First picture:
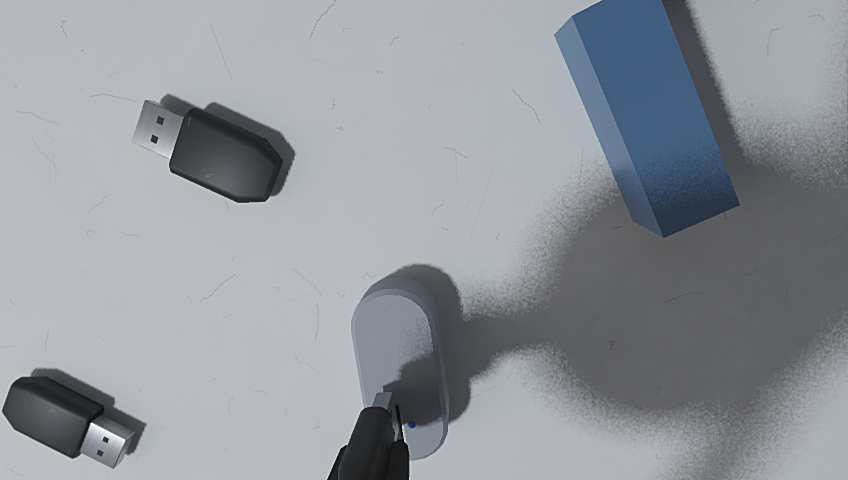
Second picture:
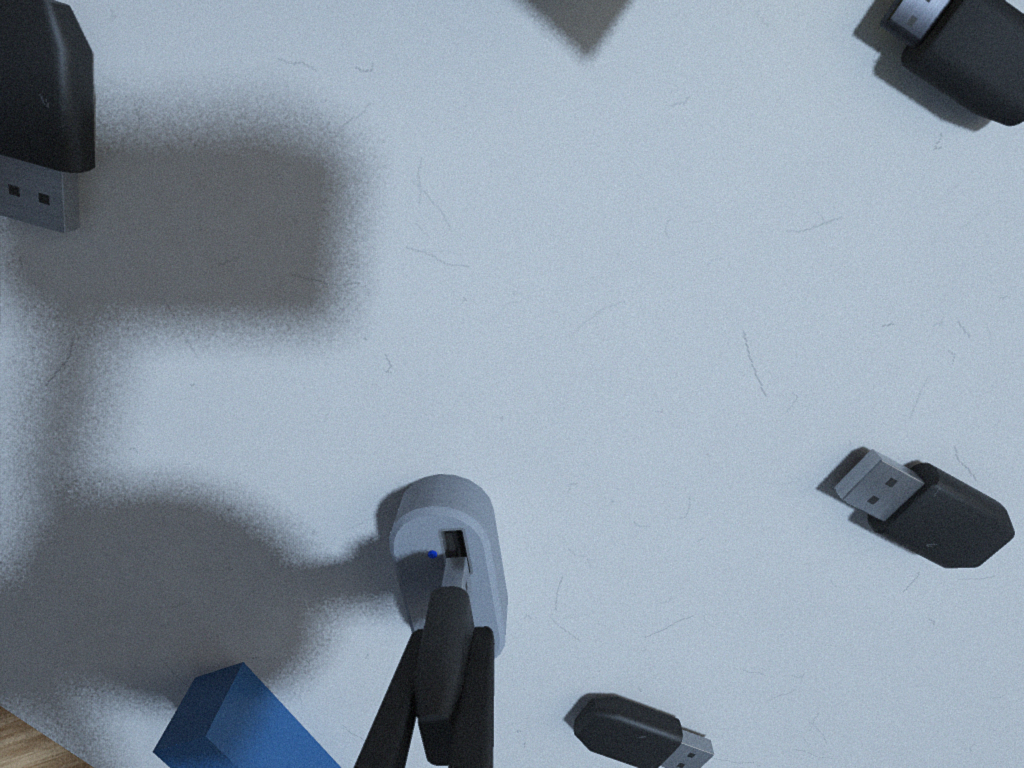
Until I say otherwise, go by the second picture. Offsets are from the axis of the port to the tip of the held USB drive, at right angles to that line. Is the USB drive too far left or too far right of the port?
right

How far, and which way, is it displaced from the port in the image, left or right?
1.9 mm right

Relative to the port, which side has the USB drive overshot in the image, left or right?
Right

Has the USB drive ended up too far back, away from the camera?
Yes

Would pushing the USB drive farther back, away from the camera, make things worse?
Yes

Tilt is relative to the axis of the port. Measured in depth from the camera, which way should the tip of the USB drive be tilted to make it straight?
Toward the camera

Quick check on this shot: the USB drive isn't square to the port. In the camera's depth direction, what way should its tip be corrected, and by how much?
Toward the camera, 2°

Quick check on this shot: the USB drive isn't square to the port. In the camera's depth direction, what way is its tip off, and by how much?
Away from the camera, 2°
